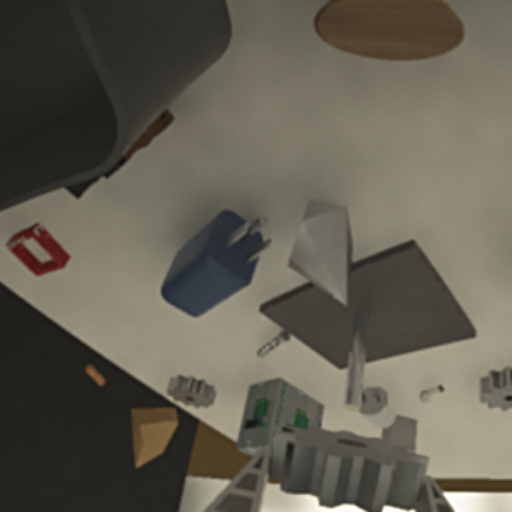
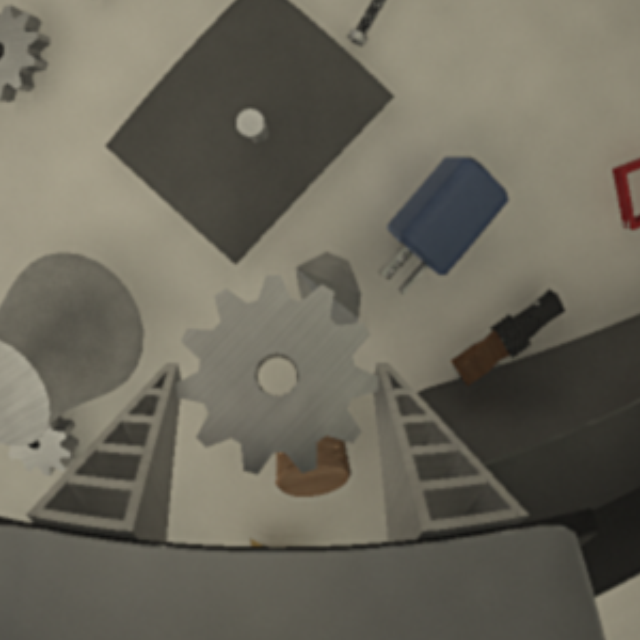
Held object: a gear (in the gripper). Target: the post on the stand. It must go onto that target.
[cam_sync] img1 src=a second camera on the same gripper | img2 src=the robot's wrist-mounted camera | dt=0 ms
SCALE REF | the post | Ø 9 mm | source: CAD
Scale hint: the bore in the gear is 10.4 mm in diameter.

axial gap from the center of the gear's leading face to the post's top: 41 mm

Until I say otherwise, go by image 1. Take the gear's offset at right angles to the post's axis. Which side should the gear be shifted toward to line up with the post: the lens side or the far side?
the far side

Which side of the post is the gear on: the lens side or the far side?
the lens side
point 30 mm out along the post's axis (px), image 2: (242, 114)
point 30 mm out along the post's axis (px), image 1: (344, 463)

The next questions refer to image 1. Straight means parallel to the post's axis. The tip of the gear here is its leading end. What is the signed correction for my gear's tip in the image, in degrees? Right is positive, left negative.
-4°
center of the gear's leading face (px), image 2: (277, 376)
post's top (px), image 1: (351, 407)
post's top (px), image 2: (250, 122)
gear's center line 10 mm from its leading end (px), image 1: (346, 473)
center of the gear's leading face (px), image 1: (352, 443)
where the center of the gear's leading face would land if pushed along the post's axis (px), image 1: (364, 333)

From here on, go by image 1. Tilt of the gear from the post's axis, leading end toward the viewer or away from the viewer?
toward

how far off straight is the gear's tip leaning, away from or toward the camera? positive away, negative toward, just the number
-27°
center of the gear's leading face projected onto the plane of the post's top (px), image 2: (278, 325)

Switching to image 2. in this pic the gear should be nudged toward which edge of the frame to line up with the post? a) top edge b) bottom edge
a

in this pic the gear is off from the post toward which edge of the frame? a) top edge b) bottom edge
b
